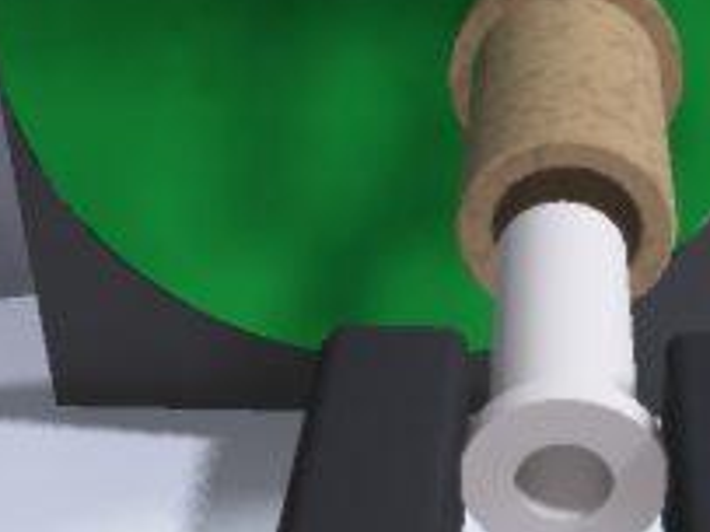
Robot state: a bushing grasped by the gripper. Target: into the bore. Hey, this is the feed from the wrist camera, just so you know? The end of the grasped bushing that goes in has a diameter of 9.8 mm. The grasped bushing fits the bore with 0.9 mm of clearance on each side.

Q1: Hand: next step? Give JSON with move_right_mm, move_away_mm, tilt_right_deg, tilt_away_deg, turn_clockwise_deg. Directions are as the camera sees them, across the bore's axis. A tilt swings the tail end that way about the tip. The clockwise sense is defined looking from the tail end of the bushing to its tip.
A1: {"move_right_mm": 0.4, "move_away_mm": -0.2, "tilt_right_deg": 0, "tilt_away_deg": 0, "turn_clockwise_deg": 0}
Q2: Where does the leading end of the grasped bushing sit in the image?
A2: (561, 257)
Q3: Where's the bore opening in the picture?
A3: (566, 233)
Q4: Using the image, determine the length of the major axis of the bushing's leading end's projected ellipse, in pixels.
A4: 129 px
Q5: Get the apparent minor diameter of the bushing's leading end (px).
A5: 107 px
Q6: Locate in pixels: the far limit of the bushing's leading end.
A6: (561, 310)
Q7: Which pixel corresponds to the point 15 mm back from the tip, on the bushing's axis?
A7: (562, 377)
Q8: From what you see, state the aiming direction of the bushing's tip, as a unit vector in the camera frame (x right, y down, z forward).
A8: [0.06, -0.53, 0.85]
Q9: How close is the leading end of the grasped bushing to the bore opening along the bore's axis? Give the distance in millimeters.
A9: 3.0 mm
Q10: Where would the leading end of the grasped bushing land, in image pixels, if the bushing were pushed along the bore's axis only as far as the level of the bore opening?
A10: (561, 235)
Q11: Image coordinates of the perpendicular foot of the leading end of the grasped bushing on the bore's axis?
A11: (566, 255)
